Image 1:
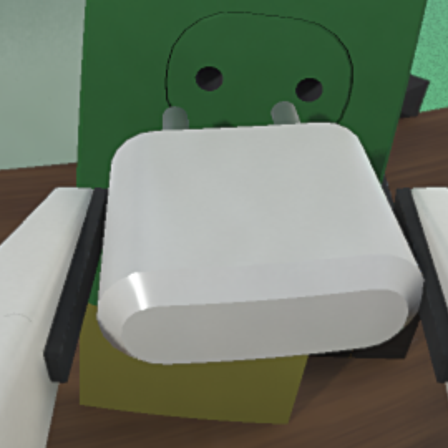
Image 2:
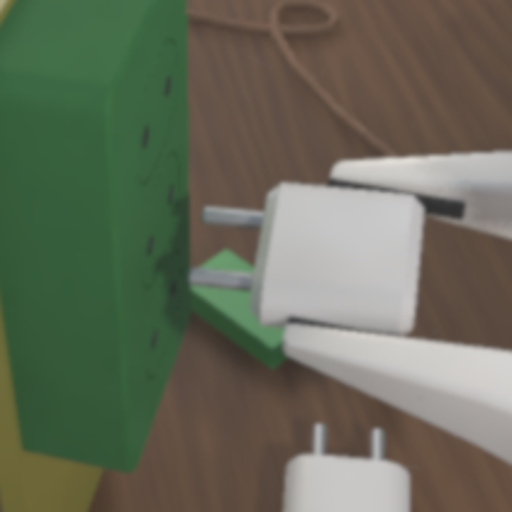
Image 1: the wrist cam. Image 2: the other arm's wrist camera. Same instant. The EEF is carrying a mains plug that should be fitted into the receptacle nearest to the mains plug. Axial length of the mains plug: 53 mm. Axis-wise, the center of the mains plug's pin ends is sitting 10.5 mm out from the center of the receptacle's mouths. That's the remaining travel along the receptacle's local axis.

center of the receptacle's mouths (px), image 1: (259, 84)
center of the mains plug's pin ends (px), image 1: (229, 113)
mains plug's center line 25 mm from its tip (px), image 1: (243, 195)
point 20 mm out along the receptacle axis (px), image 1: (264, 139)
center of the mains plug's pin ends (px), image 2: (196, 245)
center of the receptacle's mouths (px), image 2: (160, 219)
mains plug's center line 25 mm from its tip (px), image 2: (299, 255)
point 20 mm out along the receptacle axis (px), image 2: (240, 233)
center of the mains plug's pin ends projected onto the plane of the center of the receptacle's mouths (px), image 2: (154, 238)
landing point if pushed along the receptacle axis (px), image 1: (229, 86)
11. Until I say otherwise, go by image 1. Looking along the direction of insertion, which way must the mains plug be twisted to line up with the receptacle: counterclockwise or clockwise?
clockwise
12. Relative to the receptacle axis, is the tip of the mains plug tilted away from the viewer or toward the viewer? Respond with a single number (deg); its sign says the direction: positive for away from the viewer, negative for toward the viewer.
0
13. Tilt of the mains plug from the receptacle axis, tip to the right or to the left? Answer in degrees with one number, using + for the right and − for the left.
-5
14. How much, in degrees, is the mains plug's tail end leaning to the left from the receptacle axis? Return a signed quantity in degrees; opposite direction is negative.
-5
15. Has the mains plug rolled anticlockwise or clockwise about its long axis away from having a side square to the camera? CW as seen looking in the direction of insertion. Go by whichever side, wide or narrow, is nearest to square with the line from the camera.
clockwise
